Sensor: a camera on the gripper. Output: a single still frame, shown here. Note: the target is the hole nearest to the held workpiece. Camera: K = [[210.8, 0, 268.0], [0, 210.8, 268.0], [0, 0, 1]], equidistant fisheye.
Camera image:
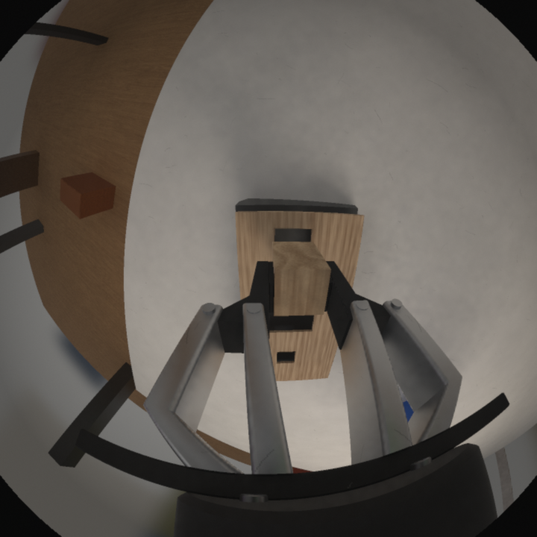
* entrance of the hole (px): [293, 246]
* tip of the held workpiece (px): [292, 260]
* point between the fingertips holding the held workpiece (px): [295, 276]
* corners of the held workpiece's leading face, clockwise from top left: [272, 241], [313, 242], [310, 278], [271, 278]
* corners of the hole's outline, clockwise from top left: [274, 228], [312, 229], [309, 263], [274, 263]
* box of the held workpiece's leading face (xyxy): [271, 241, 313, 278]
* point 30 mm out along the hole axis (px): [300, 267]
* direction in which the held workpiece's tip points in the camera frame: [-0.01, -0.43, 0.90]
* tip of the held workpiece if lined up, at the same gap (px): [296, 255]
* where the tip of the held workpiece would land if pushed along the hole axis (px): [289, 251]
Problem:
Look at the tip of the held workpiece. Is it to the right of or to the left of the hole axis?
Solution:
left
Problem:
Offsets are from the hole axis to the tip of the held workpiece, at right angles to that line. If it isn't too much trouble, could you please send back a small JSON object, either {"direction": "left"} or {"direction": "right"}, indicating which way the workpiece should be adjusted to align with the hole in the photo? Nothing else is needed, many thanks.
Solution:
{"direction": "right"}
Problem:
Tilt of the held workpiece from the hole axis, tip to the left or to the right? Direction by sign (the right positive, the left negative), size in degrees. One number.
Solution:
0
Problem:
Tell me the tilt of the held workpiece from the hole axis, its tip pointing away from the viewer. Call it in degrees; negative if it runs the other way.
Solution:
0
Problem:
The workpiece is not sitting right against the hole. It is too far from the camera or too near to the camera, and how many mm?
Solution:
Too far from the camera, by 2.5 mm.
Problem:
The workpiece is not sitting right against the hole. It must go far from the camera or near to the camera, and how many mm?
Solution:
Near to the camera, by 2.5 mm.
